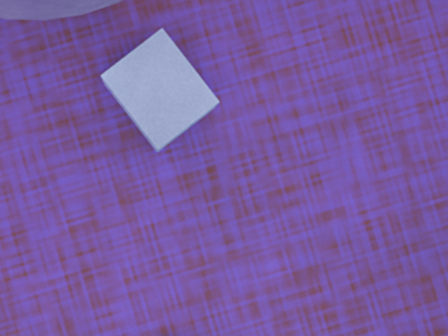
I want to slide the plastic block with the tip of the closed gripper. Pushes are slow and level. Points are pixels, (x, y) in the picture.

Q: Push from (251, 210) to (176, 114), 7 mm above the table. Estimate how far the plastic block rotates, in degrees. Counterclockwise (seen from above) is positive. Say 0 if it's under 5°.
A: 0
